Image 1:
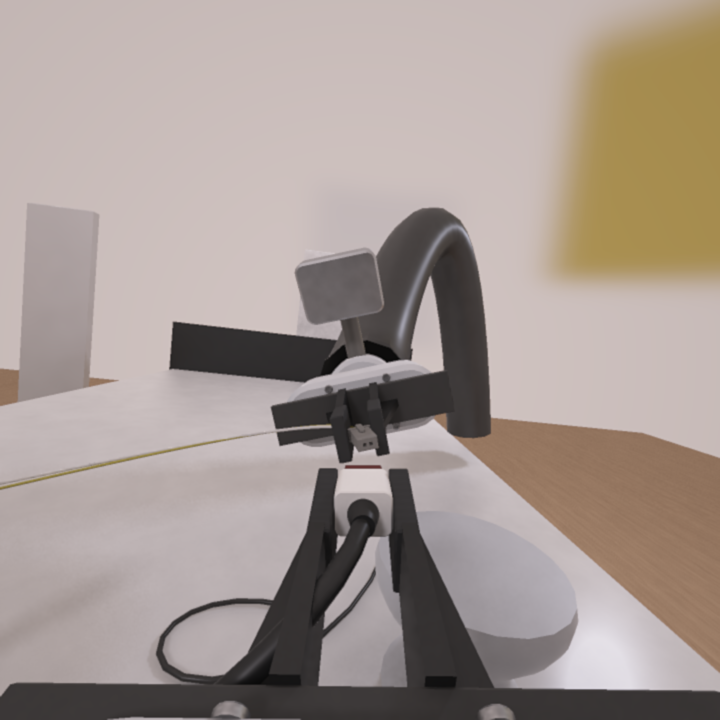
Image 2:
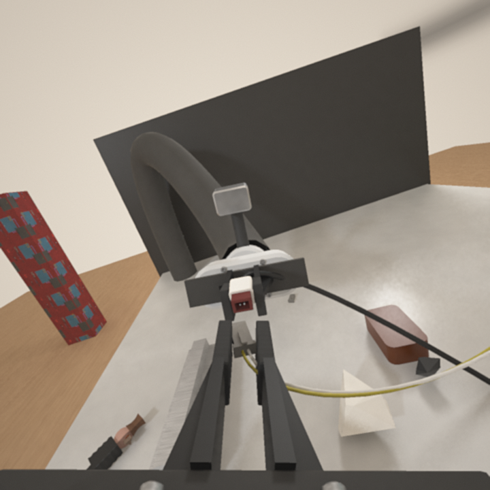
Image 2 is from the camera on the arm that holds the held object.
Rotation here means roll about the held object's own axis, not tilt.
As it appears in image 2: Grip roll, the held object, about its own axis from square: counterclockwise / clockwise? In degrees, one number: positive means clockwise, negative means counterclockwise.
-3.9
